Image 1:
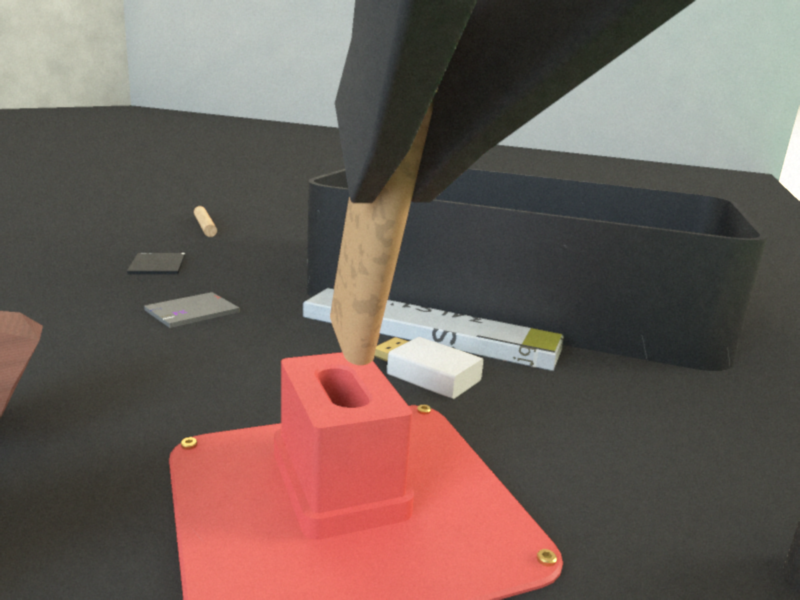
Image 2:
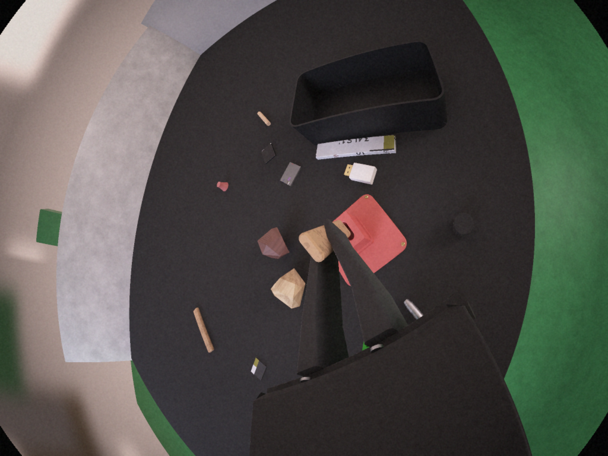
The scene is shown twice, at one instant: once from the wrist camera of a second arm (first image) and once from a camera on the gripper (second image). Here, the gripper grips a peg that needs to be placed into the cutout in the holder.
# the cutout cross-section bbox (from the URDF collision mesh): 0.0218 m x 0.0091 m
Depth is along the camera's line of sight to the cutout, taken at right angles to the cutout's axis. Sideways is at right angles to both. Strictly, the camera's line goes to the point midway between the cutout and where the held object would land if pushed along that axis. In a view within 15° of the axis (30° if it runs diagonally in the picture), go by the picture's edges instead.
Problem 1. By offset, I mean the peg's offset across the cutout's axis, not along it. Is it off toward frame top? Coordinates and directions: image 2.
Yes

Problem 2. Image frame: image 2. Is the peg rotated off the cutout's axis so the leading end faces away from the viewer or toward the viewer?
Away

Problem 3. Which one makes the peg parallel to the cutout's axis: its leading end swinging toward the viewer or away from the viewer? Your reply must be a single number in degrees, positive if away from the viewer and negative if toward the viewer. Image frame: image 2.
-18

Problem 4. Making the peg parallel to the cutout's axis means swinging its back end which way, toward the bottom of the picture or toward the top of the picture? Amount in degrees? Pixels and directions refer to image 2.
Up, 10 degrees

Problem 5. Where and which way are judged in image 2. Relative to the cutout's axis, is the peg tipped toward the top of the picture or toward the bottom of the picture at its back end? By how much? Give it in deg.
Down, 10 degrees

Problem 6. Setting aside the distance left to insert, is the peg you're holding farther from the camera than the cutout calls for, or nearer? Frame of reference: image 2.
Nearer
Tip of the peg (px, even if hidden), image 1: [350, 338]
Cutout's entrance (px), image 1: [342, 384]
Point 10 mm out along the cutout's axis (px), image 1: [344, 347]
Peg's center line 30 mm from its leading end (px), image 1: [371, 236]
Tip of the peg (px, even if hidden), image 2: [342, 228]
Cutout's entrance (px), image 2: [346, 230]
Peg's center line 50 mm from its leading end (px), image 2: [330, 236]
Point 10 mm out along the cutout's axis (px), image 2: [342, 229]
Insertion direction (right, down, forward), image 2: [0.57, 0.17, 0.81]
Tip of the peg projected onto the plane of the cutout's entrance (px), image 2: [347, 230]
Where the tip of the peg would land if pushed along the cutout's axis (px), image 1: [348, 385]
